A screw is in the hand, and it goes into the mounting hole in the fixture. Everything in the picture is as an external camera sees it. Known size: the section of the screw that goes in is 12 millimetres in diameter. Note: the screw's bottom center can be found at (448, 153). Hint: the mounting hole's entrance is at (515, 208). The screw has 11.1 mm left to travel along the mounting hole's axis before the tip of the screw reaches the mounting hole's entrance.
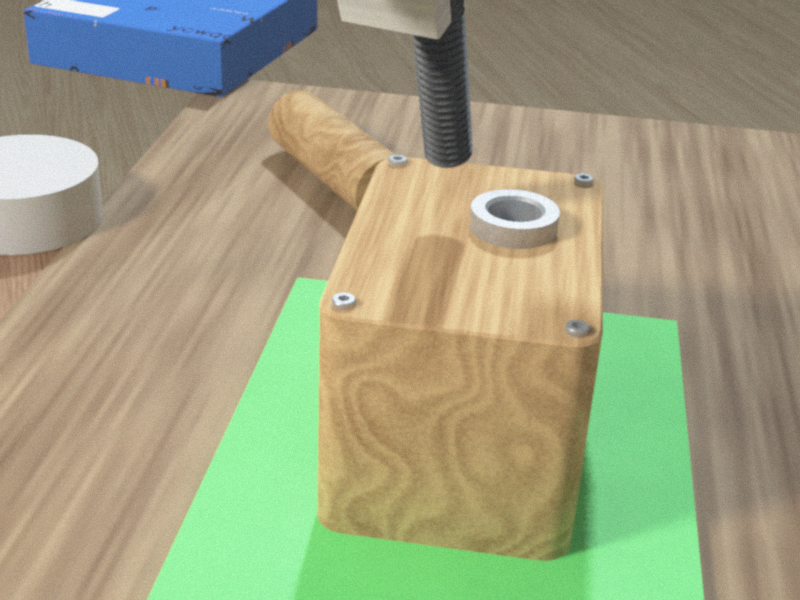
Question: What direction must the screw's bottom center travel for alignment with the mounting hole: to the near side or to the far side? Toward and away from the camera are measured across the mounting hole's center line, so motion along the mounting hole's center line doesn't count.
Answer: near side
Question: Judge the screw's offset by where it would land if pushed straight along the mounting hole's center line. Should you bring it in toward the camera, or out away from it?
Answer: In toward the camera
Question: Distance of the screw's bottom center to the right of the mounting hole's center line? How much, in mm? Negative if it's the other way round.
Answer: -17.2
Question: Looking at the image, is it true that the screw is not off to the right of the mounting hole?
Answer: Yes
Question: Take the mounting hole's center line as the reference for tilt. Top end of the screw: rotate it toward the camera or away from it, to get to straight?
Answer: Away
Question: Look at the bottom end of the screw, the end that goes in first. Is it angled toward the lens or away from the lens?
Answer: away
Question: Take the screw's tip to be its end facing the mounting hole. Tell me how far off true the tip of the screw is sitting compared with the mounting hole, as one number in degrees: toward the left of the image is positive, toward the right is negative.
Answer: -6°
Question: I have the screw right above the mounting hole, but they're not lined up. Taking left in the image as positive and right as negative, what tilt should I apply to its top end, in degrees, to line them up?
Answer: -6°
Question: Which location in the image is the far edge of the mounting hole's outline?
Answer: (515, 197)
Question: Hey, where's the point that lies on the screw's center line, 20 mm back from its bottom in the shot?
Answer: (443, 87)
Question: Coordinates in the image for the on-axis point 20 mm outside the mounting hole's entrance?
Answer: (523, 131)
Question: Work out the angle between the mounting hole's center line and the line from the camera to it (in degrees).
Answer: 64
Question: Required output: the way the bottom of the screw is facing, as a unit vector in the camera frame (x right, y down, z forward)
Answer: [0.09, 0.67, 0.74]
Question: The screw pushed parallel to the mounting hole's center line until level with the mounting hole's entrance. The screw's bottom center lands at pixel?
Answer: (445, 194)
